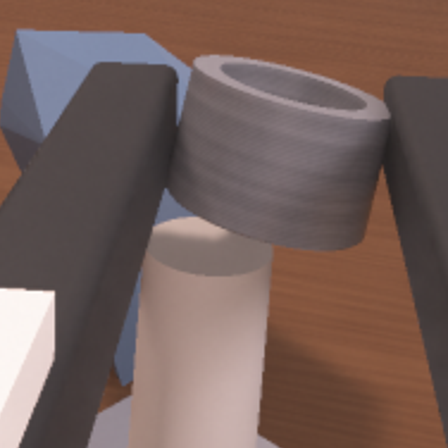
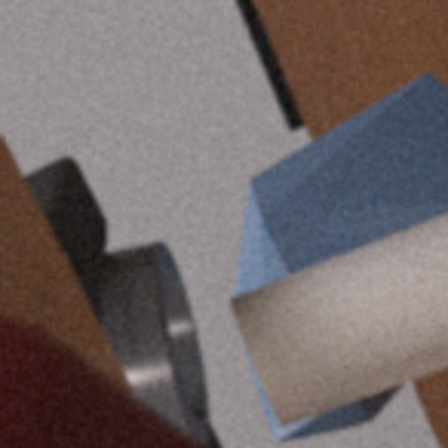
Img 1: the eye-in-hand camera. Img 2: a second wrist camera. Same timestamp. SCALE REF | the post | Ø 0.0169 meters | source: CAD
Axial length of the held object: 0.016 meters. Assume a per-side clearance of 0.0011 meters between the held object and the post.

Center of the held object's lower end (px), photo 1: (263, 207)
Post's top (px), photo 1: (208, 244)
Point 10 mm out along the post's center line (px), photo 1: (214, 170)
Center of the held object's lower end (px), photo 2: (185, 342)
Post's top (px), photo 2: (255, 361)
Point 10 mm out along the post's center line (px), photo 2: (183, 389)
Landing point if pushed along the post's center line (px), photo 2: (237, 322)
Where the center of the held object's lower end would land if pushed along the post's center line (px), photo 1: (259, 260)

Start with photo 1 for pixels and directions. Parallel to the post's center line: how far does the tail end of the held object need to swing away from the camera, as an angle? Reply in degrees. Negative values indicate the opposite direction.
-5.3

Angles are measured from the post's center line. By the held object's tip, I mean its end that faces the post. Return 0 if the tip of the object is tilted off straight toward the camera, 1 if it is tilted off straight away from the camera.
0

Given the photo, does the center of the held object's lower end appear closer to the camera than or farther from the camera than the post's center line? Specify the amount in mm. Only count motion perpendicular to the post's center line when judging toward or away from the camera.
3 mm closer

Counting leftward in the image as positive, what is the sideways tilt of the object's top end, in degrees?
-8.7°

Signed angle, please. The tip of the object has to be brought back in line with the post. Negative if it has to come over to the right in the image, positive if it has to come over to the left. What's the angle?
-8.7°

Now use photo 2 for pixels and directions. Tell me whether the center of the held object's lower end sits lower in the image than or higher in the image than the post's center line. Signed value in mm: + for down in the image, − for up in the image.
-5

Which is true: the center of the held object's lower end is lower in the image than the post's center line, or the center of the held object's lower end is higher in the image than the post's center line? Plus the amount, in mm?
5 mm higher
